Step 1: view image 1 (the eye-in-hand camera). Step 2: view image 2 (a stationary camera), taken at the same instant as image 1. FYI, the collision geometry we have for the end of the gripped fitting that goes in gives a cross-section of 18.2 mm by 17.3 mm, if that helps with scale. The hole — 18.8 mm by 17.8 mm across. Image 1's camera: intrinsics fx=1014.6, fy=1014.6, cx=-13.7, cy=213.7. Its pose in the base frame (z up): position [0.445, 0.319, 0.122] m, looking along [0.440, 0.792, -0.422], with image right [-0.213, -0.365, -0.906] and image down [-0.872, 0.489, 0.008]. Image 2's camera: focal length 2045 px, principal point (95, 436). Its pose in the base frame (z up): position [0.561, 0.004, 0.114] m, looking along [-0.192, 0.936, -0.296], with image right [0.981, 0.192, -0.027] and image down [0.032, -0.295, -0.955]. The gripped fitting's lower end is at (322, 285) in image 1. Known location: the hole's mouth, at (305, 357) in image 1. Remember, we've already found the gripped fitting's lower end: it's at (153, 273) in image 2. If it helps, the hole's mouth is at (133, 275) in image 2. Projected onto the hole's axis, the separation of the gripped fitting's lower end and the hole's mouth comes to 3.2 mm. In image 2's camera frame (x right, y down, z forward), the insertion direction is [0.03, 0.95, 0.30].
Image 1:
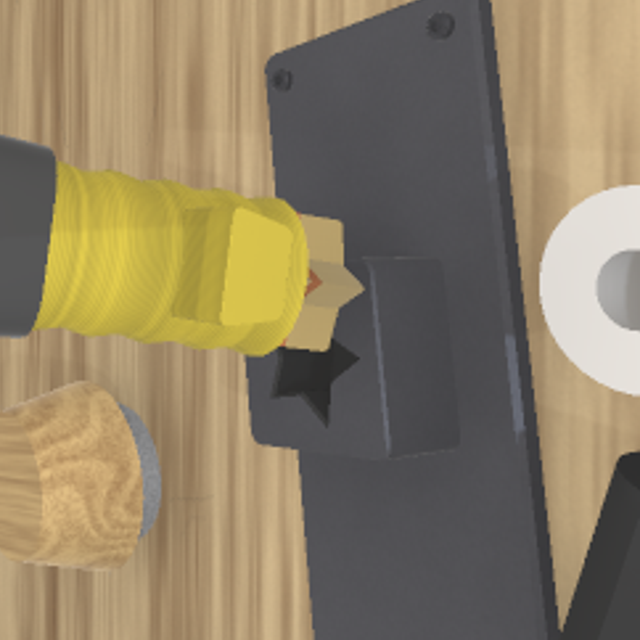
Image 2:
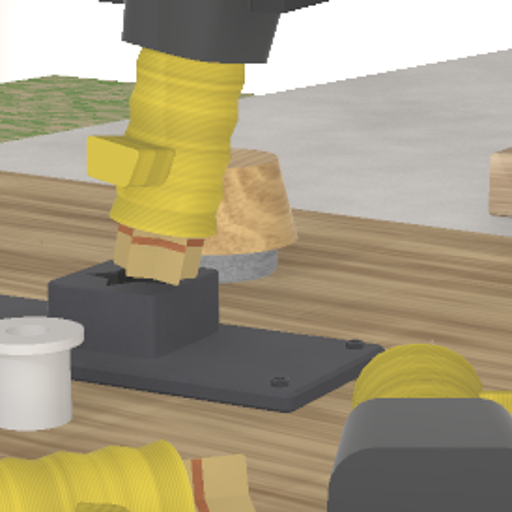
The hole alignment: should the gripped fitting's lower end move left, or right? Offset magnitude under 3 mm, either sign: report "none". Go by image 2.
left

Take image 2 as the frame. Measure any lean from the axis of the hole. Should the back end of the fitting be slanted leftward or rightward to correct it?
It should be slanted leftward.

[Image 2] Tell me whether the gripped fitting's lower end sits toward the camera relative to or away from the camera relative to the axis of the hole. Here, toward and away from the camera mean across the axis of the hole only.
toward

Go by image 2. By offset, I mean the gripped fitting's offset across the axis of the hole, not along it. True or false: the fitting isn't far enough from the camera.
True

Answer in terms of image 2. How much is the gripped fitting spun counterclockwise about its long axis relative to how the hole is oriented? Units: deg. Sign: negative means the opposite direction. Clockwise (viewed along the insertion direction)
-6.7
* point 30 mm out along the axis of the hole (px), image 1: (135, 372)
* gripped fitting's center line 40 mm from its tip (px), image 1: (62, 247)
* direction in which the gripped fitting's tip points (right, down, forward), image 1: [0.94, 0.14, 0.30]
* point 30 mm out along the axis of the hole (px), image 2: (130, 138)
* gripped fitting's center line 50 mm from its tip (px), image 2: (197, 37)
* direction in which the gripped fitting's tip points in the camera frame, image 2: [-0.17, 0.94, 0.29]
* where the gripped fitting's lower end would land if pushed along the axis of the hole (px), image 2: (154, 288)
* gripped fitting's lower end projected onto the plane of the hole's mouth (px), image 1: (340, 284)

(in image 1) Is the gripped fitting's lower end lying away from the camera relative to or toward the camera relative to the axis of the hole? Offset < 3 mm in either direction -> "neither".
toward

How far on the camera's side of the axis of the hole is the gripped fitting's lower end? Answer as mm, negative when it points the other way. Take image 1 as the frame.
8.6
